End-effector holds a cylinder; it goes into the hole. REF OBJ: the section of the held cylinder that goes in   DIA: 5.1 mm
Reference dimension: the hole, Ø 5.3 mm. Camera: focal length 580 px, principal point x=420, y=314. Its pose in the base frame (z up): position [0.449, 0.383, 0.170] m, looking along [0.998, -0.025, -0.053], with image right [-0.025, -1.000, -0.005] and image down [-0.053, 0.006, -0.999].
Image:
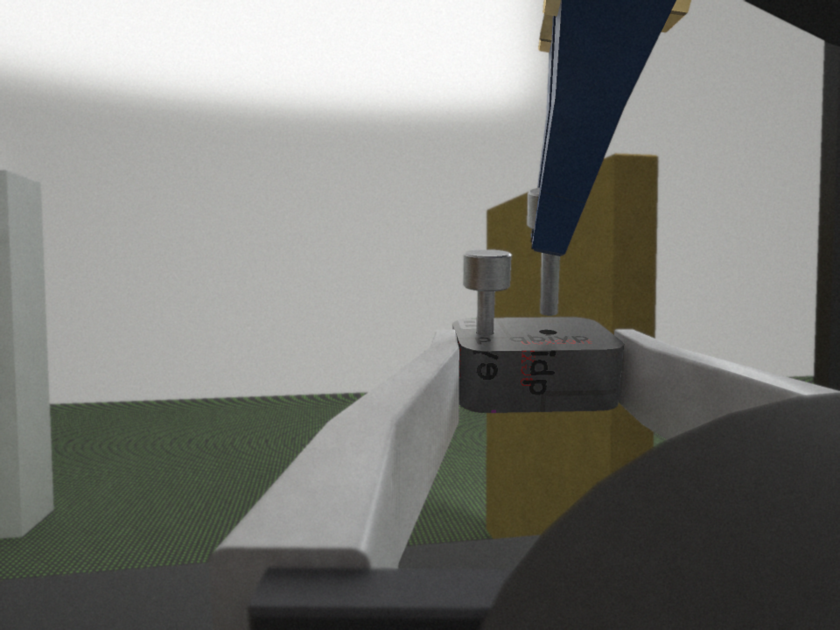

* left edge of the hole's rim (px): x=538, y=331
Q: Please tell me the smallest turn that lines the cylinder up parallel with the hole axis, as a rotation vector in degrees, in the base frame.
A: [3, 7, 1]
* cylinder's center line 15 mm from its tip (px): x=550, y=264
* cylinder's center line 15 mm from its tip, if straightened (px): x=551, y=262
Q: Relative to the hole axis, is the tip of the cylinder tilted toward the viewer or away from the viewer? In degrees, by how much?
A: away, 7.8°
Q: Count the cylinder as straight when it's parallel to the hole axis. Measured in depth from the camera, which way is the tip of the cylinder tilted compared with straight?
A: Away from the camera
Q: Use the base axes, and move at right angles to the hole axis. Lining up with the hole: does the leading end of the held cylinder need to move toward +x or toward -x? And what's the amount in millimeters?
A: -x, 2 mm
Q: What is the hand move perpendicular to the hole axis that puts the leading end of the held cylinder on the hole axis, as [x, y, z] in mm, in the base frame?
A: [-1.8, 0.4, -0.4]
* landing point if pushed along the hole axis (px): x=547, y=330
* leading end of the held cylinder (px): x=548, y=312
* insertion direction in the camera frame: [0.00, 0.97, 0.26]
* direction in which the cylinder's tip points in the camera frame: [0.05, 0.93, 0.38]
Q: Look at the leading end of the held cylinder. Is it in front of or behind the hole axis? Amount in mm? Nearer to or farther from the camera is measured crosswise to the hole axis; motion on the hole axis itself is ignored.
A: behind, 2 mm
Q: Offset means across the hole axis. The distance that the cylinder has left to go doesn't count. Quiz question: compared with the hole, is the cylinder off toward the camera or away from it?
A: Away from it
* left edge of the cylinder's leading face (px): x=540, y=312
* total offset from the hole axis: 2 mm
